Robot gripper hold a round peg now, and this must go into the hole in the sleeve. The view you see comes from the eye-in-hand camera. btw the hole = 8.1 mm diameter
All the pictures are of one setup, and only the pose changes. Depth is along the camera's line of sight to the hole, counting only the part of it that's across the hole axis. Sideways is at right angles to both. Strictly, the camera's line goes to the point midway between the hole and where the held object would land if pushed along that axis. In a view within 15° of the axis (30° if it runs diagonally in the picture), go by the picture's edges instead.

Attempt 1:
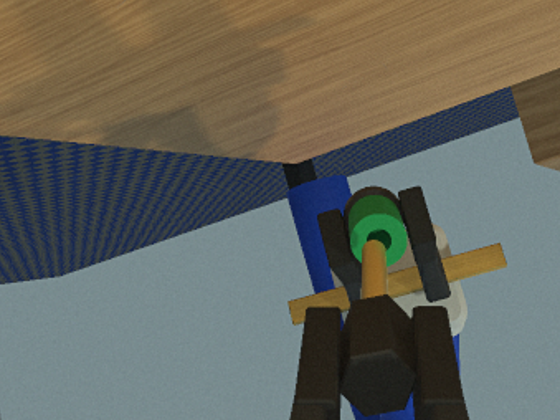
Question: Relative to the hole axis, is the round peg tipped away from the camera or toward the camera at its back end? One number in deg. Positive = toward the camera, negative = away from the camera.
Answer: -3
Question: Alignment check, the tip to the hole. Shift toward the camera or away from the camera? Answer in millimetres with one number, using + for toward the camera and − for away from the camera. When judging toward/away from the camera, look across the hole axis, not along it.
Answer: -0.5
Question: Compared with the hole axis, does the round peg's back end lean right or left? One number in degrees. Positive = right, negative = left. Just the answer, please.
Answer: -4
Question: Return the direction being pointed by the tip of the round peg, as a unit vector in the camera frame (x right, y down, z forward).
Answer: [0.00, -0.35, 0.94]

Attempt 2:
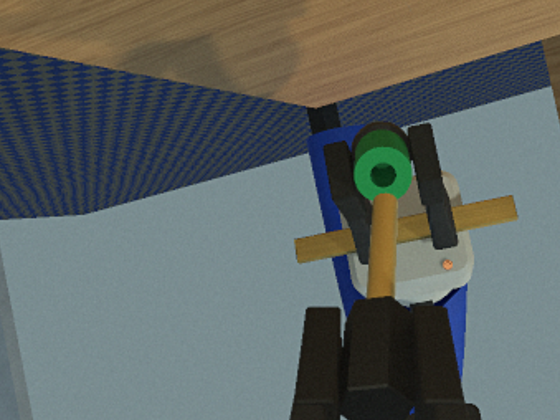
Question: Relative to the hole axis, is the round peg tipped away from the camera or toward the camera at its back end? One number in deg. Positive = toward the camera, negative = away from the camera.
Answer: -18
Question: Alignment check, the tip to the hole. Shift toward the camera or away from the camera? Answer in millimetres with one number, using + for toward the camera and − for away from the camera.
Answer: 3.8
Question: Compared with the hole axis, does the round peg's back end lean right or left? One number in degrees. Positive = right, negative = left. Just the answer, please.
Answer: -5
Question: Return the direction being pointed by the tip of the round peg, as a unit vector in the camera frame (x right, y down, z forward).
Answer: [0.06, -0.62, 0.78]

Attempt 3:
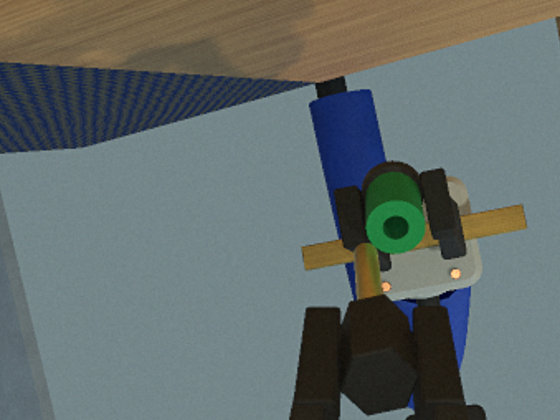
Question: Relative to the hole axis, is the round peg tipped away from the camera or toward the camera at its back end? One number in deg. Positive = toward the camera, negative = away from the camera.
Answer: 7
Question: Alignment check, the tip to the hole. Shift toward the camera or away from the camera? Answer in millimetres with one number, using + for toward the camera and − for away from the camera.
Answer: 6.4
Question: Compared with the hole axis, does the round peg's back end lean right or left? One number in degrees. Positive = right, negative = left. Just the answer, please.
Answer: 3
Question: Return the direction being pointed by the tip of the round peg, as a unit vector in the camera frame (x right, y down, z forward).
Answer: [-0.04, -0.33, 0.94]

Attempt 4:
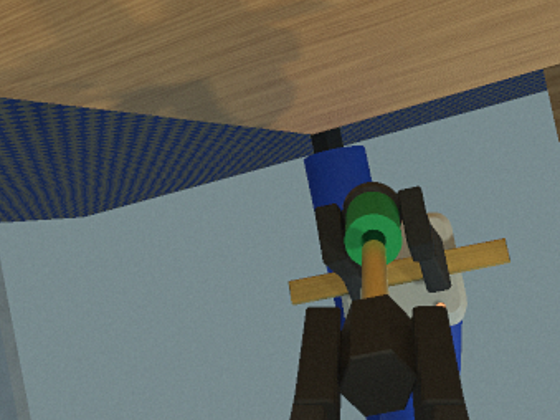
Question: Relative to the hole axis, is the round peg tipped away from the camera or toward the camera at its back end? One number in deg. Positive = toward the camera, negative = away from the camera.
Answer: 0
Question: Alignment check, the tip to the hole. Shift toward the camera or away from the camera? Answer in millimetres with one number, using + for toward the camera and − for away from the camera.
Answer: 0.0
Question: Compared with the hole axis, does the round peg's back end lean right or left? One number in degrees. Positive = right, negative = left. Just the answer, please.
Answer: 0
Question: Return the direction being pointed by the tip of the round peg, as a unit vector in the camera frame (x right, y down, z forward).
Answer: [0.00, -0.35, 0.94]

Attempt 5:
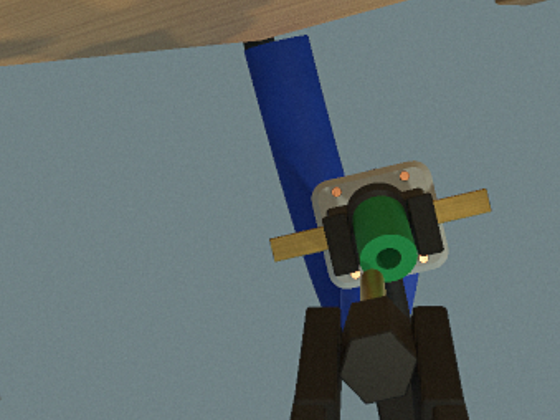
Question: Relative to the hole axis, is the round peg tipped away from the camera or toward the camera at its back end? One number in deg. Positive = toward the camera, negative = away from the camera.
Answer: 24
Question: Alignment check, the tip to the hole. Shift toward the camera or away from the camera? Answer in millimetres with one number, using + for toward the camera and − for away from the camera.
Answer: 3.4
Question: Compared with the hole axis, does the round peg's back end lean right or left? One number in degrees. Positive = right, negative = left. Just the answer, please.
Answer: -1
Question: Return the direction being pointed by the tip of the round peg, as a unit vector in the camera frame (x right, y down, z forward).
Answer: [0.00, -0.17, 0.99]

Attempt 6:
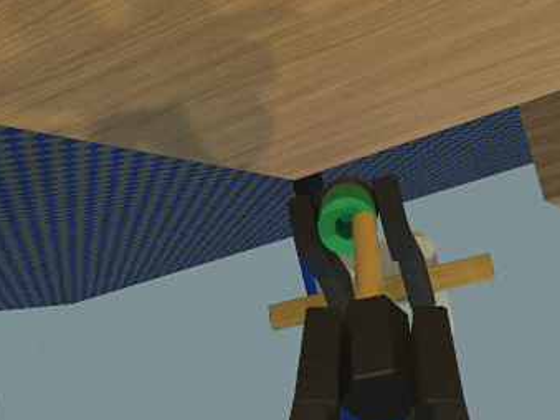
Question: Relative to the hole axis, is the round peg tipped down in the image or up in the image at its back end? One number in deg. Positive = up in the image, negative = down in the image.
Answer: -17
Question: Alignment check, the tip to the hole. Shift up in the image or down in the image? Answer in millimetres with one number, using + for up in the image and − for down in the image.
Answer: -2.3
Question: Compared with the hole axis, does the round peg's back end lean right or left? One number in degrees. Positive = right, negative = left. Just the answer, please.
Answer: 2
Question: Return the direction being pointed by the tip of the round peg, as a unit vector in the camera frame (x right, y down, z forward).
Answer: [-0.05, -0.52, 0.86]

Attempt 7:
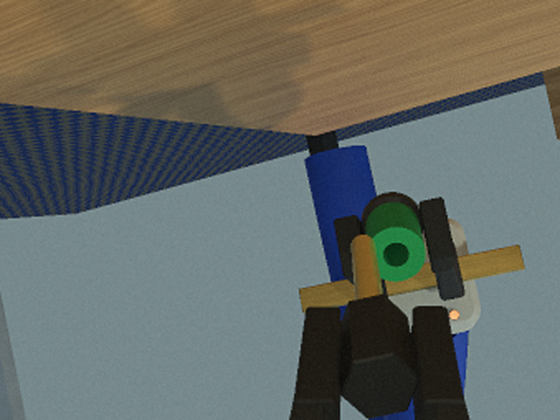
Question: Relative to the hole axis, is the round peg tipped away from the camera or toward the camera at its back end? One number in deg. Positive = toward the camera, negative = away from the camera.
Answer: -2
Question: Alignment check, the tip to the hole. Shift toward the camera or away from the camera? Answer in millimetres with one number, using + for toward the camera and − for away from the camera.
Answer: -4.3
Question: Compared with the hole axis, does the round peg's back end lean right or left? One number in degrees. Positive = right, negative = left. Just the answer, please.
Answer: 2
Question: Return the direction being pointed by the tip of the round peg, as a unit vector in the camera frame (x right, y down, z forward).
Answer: [-0.05, -0.38, 0.92]

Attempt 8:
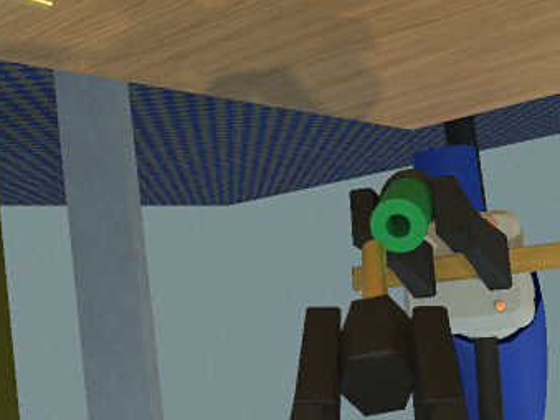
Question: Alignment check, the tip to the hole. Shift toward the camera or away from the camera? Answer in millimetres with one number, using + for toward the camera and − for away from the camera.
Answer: 5.9
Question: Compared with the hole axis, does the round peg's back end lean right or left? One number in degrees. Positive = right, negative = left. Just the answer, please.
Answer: 11
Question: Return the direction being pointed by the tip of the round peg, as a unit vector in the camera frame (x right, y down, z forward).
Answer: [0.00, -0.35, 0.94]
